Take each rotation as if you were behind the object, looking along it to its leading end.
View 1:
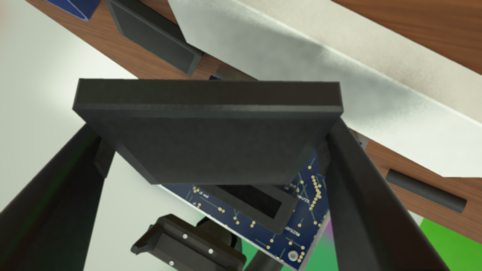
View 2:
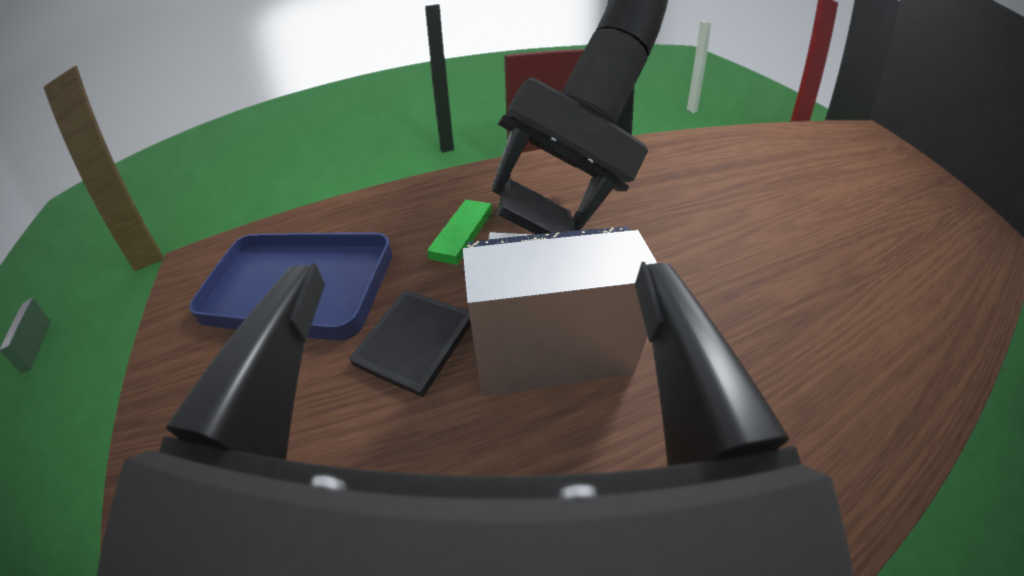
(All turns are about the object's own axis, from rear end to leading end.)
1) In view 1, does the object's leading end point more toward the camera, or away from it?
away

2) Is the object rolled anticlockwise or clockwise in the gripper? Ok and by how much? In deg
0°

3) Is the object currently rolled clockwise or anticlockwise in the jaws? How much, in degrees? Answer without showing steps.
0°
